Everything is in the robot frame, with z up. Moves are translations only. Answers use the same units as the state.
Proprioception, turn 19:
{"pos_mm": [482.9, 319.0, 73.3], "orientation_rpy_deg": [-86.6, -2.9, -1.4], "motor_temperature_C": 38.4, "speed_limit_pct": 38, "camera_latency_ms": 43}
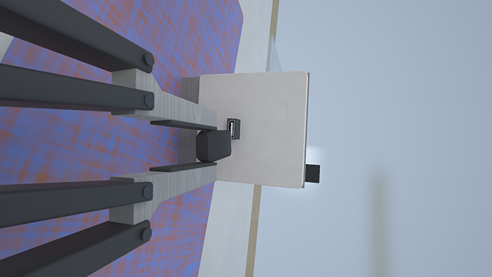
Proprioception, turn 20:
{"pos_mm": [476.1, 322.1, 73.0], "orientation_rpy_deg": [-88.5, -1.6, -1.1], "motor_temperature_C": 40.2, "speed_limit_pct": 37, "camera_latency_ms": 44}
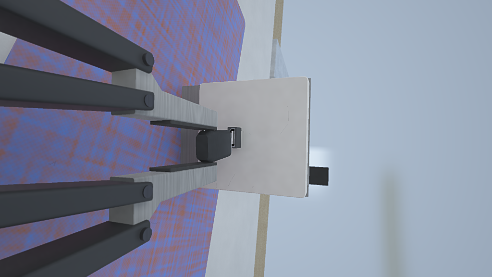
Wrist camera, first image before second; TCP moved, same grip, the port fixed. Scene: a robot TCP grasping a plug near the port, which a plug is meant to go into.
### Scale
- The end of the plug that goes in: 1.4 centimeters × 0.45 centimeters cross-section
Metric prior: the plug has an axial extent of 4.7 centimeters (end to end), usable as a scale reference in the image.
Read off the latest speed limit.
37%
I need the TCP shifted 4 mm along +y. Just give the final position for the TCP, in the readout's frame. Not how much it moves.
[476.1, 326.1, 73.0]
